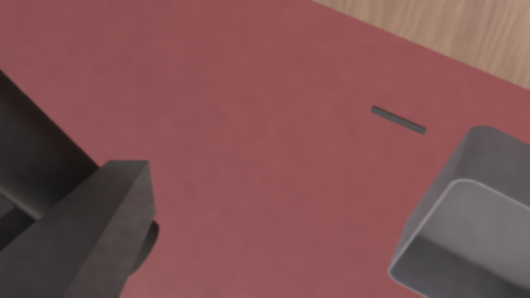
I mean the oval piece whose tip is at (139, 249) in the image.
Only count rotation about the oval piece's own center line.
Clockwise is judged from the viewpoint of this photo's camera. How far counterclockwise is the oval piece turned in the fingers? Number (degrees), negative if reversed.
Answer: -18.3
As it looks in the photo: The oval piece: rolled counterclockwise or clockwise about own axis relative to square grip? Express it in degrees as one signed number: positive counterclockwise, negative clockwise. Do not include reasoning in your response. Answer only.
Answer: -18.3
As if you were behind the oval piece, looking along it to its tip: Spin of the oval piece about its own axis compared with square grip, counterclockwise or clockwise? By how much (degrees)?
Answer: clockwise, 18.3 degrees
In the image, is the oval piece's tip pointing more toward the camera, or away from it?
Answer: away
